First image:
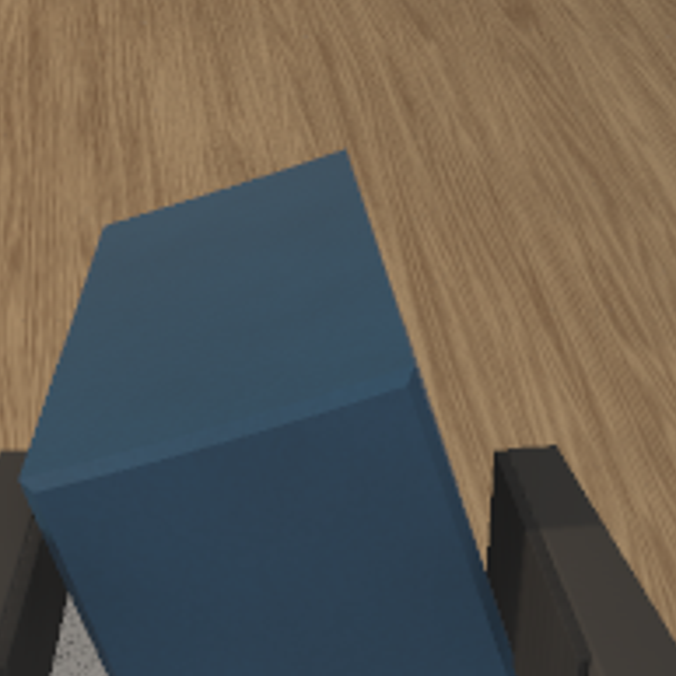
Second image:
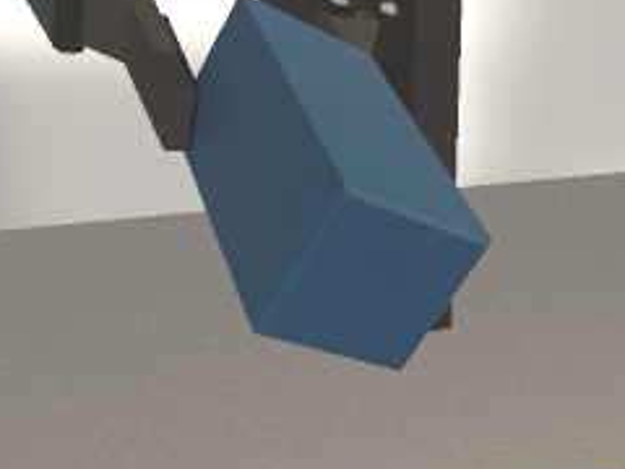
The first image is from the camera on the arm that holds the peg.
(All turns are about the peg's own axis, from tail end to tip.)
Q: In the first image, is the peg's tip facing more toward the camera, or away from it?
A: Away

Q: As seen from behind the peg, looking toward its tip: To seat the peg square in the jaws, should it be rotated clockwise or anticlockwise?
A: Clockwise

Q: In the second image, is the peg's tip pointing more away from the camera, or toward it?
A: Toward

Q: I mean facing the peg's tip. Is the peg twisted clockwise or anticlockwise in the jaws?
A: Clockwise

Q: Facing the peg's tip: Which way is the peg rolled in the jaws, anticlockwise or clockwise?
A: Clockwise

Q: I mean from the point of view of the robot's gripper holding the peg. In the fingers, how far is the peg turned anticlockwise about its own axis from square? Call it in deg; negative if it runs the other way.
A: 18
